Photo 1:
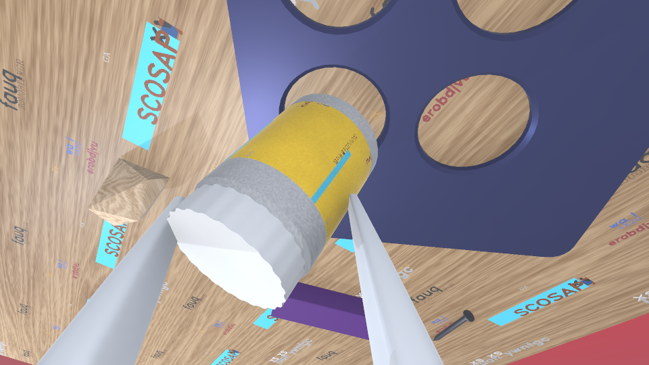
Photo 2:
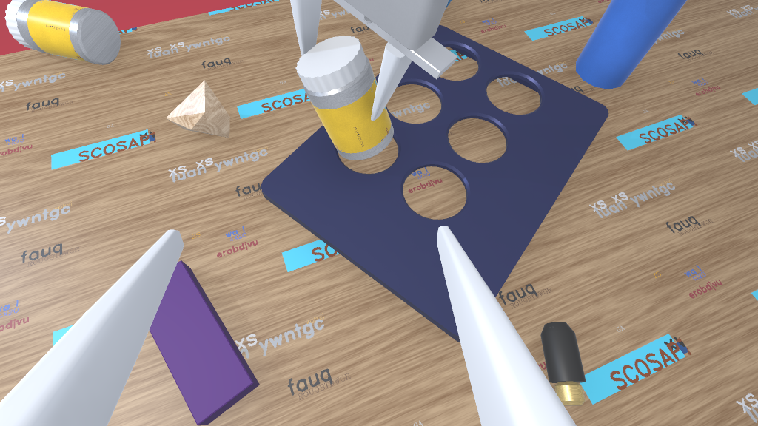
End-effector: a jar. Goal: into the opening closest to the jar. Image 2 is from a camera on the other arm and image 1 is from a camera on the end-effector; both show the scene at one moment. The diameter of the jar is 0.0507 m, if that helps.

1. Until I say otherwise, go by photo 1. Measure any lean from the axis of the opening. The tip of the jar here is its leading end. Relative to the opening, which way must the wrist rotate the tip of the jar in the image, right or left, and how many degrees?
Left, 20 degrees
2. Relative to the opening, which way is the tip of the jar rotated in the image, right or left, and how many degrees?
Right, 20 degrees
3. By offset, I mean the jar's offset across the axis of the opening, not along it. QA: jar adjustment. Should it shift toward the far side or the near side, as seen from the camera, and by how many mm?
Near side, 3.7 mm
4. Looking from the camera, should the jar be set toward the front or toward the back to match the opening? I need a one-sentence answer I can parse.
It should be set toward the front.
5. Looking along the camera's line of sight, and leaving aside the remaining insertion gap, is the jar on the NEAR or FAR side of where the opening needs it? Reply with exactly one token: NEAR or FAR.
FAR
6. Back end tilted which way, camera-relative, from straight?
Away from the camera.
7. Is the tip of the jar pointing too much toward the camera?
Yes
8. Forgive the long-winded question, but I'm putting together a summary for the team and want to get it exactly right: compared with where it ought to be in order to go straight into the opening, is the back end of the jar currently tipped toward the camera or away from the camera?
Away
